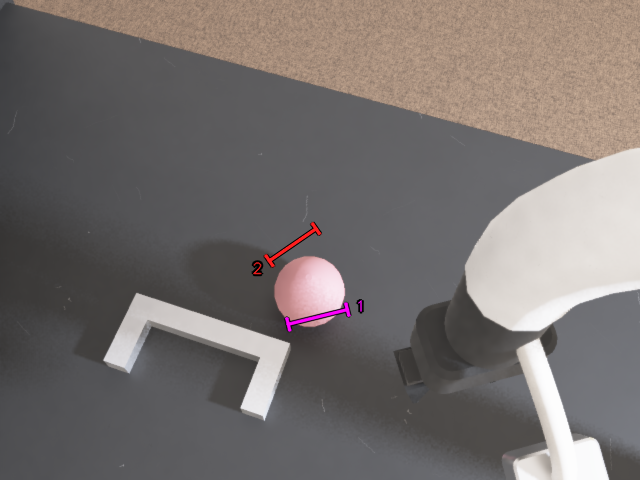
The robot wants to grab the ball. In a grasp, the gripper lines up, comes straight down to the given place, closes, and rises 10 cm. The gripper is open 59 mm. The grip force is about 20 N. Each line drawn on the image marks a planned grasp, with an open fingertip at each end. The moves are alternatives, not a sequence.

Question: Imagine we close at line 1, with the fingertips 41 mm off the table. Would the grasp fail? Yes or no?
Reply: Yes

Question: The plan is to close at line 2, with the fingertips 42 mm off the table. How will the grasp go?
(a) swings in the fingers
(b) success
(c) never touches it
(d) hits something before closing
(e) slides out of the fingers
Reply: c
